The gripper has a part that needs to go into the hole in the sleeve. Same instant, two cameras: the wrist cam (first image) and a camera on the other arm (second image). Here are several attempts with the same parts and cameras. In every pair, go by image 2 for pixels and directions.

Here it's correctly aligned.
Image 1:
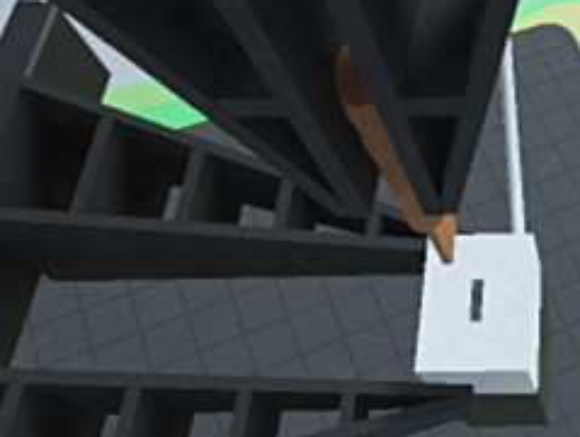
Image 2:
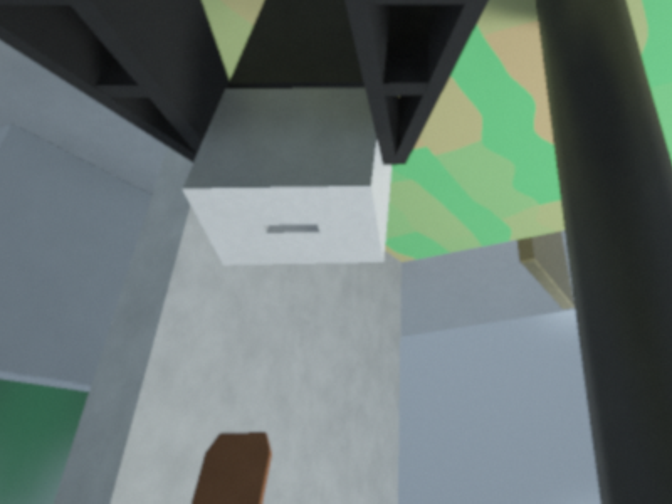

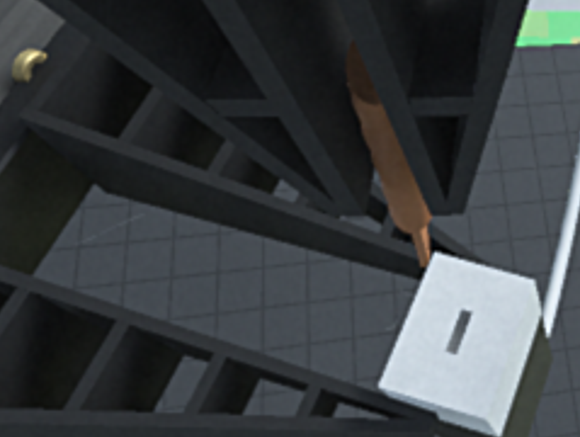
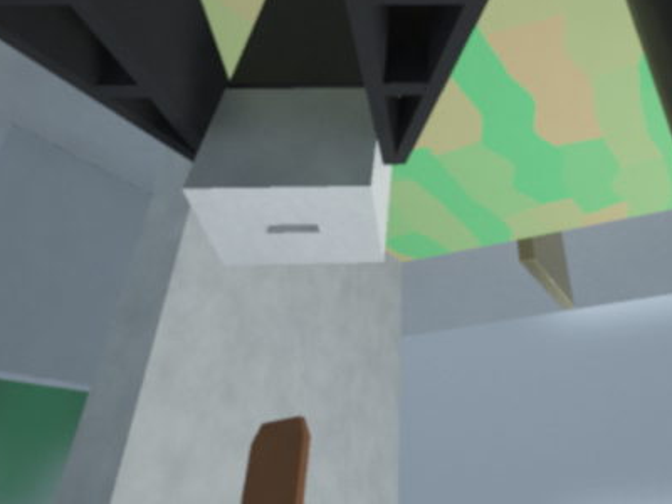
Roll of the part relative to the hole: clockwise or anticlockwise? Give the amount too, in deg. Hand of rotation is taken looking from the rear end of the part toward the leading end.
anticlockwise, 26 degrees

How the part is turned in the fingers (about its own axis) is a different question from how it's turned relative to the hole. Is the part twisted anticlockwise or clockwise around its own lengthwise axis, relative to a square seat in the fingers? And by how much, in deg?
anticlockwise, 10 degrees

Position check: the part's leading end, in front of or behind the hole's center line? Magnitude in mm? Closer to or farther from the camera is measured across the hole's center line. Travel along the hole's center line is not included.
in front, 2.9 mm

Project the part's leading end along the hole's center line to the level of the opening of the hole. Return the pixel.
[321, 217]
